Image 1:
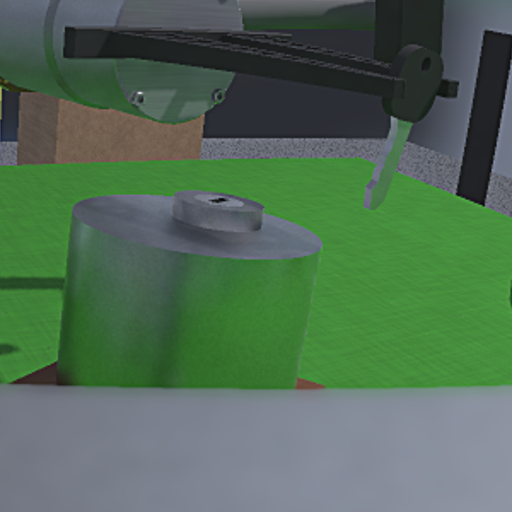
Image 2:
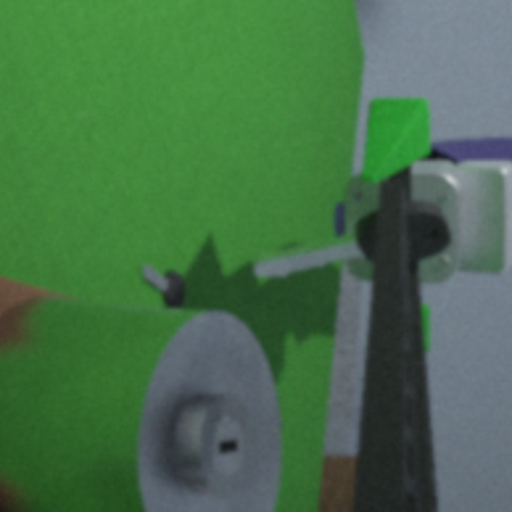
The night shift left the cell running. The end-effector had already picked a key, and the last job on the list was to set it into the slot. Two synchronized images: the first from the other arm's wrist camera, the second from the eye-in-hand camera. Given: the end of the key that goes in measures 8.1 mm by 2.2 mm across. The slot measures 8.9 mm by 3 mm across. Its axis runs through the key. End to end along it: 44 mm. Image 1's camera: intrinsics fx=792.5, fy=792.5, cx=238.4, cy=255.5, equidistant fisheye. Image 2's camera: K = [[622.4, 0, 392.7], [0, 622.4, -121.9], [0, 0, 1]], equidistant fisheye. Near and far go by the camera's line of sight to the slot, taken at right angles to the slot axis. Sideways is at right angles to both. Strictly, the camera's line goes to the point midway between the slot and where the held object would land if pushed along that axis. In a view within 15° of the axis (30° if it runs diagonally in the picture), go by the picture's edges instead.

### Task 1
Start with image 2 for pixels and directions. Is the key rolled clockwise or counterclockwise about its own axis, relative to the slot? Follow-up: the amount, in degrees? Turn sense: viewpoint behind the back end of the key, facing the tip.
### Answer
Hard to tell from this view: somewhere between 40° clockwise and 9° clockwise. I'd look again from closer, or from another side.
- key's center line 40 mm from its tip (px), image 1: (421, 62)
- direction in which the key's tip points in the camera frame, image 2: [-0.95, 0.31, -0.02]
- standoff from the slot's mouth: 7.2 mm
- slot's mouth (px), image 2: (228, 446)
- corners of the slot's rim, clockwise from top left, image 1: (207, 200), (221, 197), (230, 200), (217, 203)
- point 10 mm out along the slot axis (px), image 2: (272, 450)
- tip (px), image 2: (255, 269)
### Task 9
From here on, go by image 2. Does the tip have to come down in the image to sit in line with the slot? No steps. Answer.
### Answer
yes
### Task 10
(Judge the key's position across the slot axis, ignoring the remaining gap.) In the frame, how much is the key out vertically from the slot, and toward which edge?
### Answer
42.2 mm, toward the top edge
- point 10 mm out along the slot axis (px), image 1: (224, 165)
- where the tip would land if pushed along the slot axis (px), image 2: (226, 269)
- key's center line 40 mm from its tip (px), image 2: (429, 227)
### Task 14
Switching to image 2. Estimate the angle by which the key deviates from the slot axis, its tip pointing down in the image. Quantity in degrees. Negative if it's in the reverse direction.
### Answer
+10
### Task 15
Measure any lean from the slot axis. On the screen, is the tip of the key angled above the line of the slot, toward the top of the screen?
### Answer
No
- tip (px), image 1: (368, 208)
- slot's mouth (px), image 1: (219, 200)
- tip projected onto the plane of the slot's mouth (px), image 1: (363, 235)
